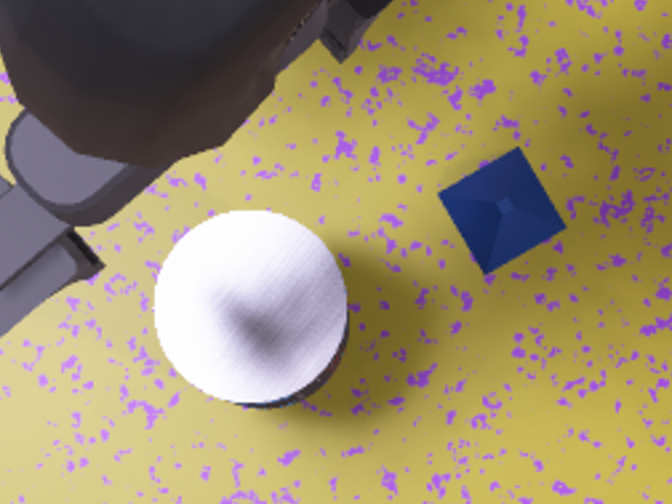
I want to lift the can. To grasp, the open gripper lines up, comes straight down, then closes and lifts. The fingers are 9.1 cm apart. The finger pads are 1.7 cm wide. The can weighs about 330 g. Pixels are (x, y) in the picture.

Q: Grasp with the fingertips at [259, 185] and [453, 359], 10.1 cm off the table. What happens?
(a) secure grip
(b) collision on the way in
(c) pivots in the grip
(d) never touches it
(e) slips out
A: e
